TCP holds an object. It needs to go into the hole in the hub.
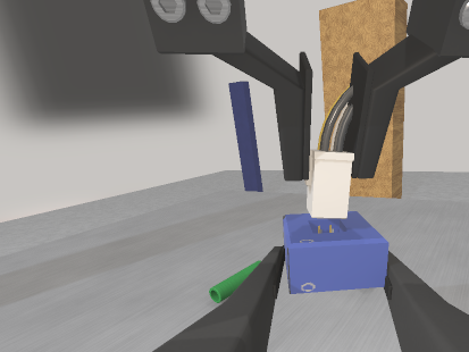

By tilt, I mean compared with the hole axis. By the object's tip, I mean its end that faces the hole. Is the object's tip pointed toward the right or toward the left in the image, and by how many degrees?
Toward the left, 4°
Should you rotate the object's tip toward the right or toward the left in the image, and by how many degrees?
Toward the right, 4°
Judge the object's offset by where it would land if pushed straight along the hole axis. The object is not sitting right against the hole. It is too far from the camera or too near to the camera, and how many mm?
Too near to the camera, by 3 mm.
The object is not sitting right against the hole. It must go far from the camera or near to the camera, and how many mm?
Far from the camera, by 3 mm.
